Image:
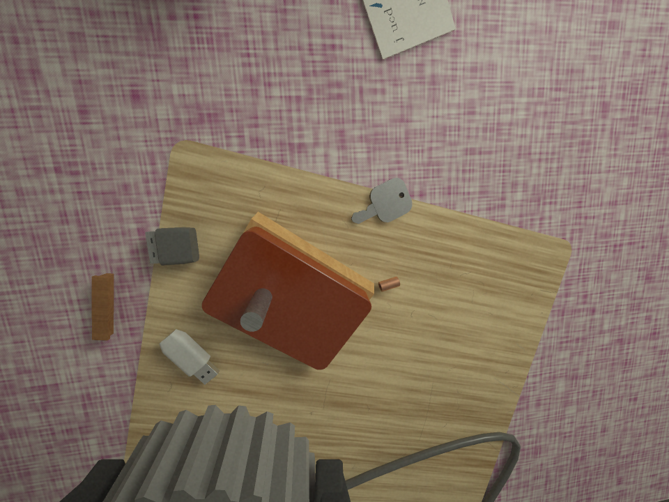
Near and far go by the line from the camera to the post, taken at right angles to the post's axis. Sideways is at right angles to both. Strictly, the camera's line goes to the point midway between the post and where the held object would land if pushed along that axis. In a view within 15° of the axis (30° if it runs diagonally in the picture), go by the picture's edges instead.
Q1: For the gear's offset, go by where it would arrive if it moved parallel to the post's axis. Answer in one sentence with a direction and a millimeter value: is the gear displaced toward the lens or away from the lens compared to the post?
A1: It is displaced 3.9 mm away from the lens.
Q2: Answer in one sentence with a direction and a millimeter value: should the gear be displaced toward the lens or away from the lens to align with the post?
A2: It should be displaced 3.9 mm toward the lens.
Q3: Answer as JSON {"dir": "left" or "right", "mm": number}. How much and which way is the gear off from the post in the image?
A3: {"dir": "right", "mm": 10.8}
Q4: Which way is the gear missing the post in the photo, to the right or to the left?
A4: It's missing it to the right.
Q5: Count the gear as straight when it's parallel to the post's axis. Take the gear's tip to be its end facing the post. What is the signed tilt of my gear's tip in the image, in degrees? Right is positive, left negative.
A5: -3.2°
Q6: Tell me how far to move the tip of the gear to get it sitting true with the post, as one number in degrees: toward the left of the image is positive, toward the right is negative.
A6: -3.2°
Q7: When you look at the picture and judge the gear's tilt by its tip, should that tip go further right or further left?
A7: The tip should go further right.
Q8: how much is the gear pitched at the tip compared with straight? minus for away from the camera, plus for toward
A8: +3.2°
